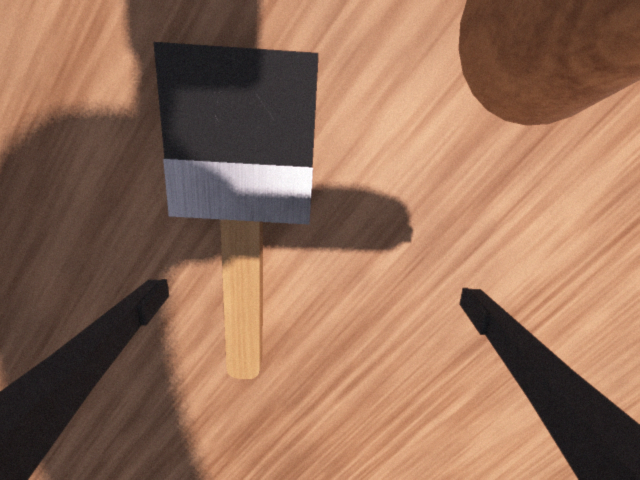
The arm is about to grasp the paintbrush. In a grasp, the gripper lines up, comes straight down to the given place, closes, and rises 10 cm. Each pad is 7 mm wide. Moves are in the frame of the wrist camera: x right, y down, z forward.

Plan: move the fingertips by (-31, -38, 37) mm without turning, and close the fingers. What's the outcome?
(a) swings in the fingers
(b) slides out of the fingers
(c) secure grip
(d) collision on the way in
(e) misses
c

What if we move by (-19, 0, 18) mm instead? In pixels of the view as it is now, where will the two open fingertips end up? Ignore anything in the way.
(141, 281) and (398, 288)

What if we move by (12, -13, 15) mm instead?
(214, 249) and (475, 257)

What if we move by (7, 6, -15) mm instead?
(171, 312) and (501, 321)

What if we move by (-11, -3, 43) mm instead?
(183, 268) and (403, 274)

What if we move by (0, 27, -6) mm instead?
(161, 367) and (466, 375)

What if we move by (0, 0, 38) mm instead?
(204, 276) and (429, 282)

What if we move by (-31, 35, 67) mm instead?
(163, 334) and (355, 339)
